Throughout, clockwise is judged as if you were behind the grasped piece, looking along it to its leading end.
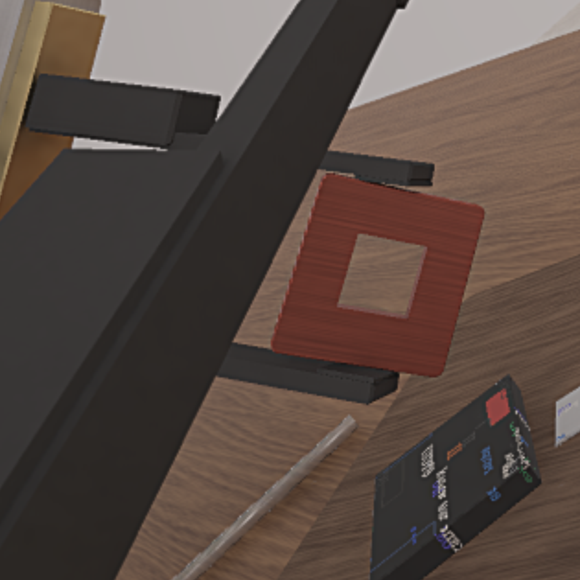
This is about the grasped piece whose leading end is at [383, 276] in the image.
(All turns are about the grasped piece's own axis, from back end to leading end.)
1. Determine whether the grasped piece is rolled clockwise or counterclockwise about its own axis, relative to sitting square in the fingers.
Counterclockwise
